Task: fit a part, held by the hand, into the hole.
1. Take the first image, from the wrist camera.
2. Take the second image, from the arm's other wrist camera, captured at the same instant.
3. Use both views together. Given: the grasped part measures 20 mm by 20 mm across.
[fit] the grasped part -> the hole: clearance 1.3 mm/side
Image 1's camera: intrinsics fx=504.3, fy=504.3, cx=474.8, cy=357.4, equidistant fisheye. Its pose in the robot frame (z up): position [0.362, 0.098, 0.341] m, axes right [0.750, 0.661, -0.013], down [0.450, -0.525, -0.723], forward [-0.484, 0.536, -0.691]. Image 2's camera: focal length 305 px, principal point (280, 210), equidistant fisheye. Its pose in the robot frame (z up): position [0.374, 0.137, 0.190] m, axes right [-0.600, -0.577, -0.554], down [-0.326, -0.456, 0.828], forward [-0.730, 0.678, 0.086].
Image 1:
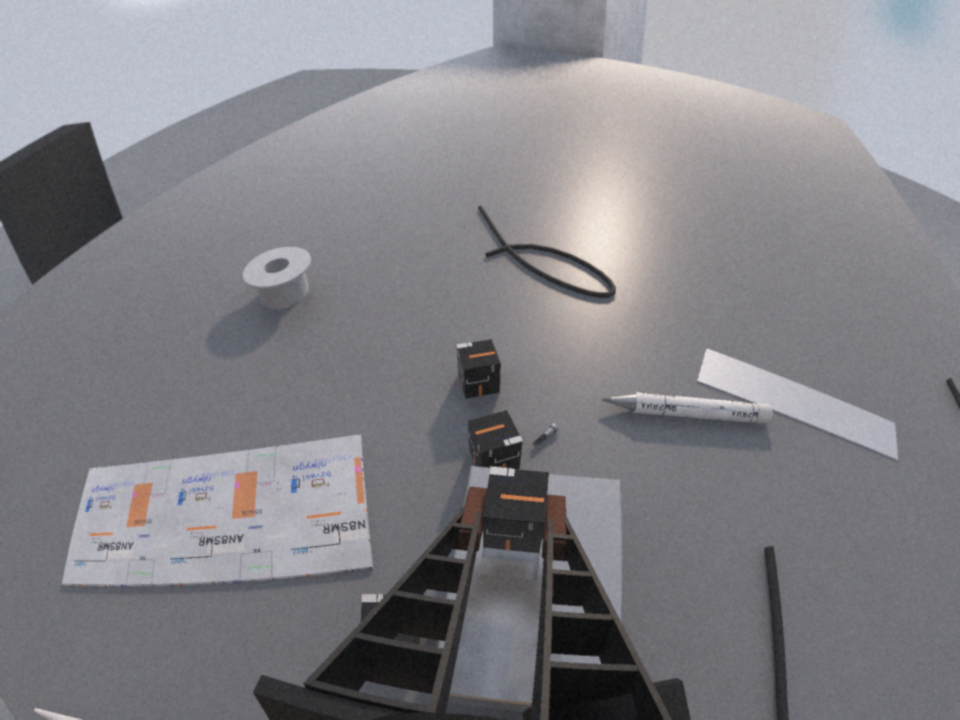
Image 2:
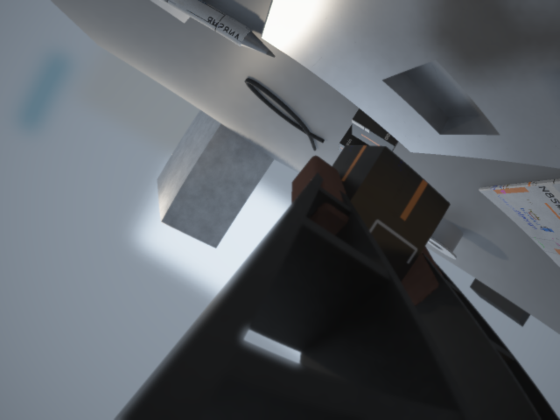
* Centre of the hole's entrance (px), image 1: (511, 551)
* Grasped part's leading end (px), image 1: (514, 526)
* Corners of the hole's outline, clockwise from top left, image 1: (486, 523), (541, 529), (537, 580), (478, 573)
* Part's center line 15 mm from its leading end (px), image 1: (515, 506)
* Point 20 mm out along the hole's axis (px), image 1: (513, 528)
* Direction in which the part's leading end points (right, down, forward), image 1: [0.02, 0.72, 0.69]
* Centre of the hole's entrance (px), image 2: (438, 104)
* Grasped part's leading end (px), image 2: (396, 171)
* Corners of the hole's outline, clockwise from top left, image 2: (381, 80), (435, 60), (500, 135), (439, 134)
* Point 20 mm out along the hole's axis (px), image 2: (397, 173)
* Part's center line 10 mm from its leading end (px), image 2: (372, 209)
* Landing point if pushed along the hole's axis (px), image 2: (435, 104)
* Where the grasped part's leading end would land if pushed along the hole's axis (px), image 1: (511, 548)
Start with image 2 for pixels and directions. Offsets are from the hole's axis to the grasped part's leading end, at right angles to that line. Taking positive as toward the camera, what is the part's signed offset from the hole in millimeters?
-1.1 mm
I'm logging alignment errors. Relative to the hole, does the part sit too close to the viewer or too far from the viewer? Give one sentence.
It sits too far from the viewer.
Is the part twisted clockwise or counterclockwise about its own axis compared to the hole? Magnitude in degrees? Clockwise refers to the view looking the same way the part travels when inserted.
0 degrees
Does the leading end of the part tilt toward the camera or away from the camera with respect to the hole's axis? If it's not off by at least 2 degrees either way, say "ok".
ok
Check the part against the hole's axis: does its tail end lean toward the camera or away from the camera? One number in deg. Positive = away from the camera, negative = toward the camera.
0
